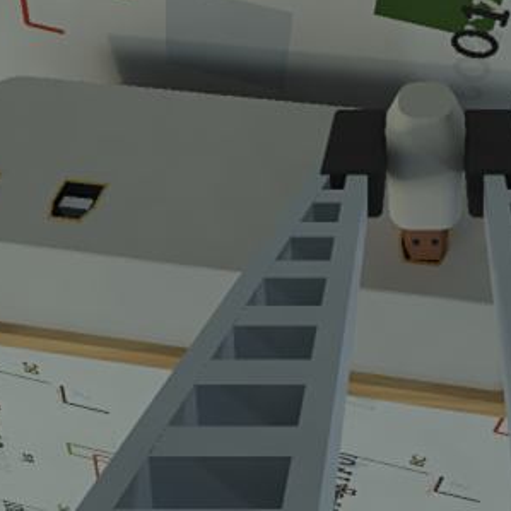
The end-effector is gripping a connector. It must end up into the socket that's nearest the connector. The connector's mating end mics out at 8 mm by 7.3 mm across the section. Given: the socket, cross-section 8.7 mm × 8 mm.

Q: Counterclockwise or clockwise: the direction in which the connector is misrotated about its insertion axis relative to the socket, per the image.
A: counterclockwise
